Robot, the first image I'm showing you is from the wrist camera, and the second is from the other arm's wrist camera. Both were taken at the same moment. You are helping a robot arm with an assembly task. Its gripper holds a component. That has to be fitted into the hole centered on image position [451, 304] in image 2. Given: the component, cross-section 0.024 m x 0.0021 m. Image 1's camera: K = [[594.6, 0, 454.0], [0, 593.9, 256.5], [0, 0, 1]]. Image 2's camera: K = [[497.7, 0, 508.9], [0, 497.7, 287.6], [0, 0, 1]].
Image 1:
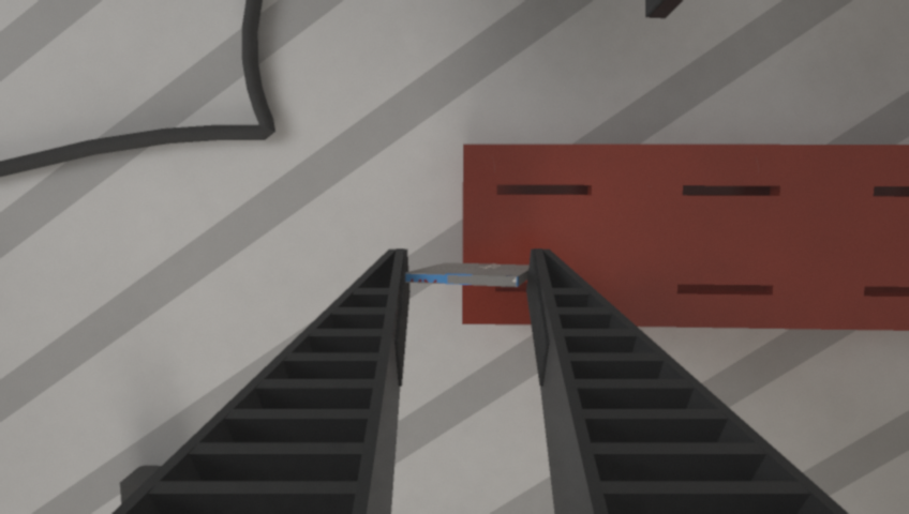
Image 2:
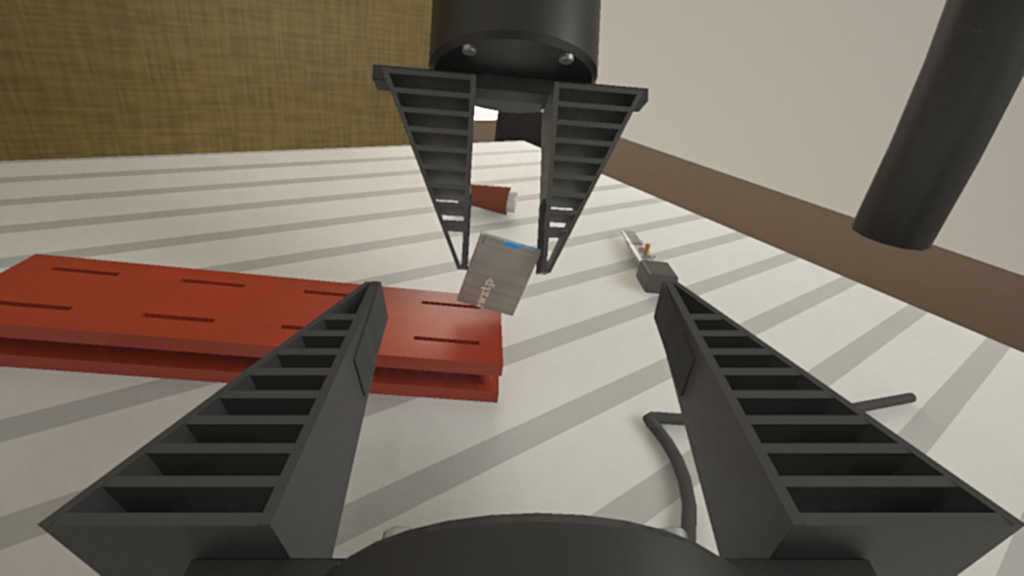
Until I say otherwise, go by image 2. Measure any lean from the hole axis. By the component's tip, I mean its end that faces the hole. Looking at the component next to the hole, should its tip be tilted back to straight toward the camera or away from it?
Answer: Its tip should be tilted back toward the camera.
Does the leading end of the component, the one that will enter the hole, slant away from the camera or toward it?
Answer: away
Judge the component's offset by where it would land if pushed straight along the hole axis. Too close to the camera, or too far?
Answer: Too close.
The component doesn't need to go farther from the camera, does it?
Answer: Yes, it does.
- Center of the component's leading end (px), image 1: (489, 268)
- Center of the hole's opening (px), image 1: (541, 287)
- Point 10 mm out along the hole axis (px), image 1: (545, 294)
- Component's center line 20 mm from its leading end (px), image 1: (472, 274)
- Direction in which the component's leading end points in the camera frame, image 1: [0.25, -0.06, 0.97]
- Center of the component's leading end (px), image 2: (484, 307)
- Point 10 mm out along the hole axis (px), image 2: (452, 284)
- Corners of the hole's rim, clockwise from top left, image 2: (421, 300), (480, 306), (480, 309), (421, 303)
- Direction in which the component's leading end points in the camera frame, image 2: [-0.34, 0.79, 0.51]
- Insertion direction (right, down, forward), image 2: [-0.13, 0.87, 0.48]
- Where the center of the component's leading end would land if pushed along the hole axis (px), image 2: (484, 315)
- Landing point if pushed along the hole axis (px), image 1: (489, 265)
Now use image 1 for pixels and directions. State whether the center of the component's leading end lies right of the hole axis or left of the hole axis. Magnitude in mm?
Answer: 13.9 mm left
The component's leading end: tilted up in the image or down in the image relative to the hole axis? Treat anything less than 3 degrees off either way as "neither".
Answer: Down
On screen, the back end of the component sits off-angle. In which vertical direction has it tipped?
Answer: Up
